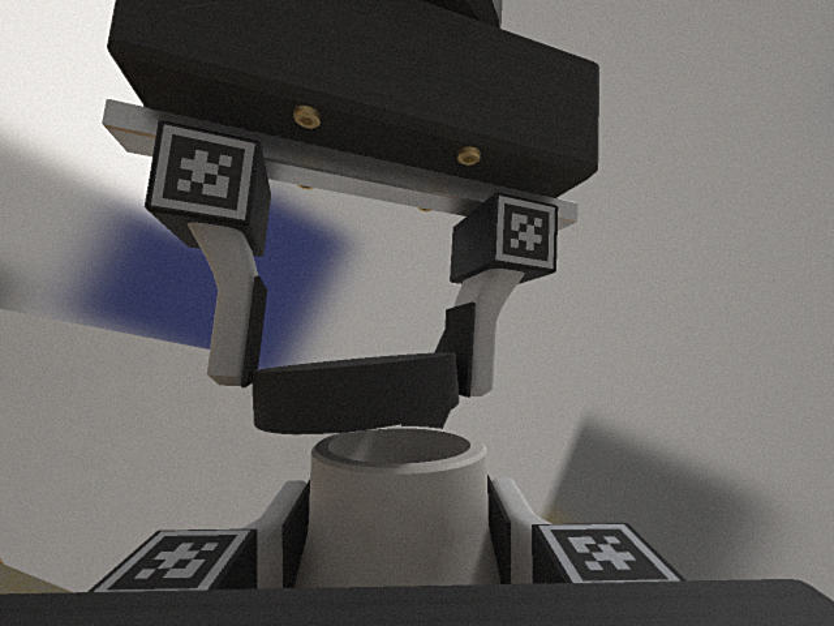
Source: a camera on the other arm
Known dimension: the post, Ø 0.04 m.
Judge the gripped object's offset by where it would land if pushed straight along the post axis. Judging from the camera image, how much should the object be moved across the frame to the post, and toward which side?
9.1 mm toward the right
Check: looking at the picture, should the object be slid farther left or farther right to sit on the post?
Farther right
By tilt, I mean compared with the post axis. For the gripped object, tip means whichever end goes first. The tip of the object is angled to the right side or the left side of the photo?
It is angled to the right side.
